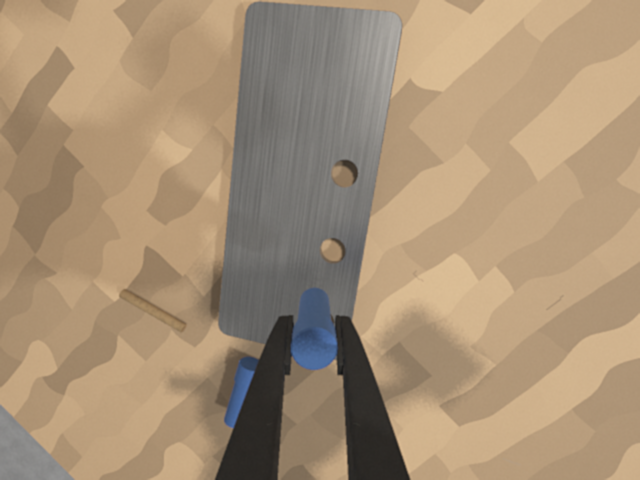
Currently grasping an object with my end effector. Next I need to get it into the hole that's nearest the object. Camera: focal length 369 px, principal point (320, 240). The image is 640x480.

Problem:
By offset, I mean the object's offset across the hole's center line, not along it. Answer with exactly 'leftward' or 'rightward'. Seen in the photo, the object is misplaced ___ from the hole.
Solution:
leftward
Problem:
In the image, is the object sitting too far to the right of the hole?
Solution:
No
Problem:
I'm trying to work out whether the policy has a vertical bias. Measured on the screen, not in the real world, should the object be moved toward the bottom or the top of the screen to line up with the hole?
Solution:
Top
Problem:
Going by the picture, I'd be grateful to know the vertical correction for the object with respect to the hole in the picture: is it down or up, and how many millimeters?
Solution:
Up, 12.8 mm
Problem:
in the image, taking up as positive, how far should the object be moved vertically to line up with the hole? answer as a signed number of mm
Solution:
+12.8 mm
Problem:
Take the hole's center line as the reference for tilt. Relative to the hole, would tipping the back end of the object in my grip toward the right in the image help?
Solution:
No
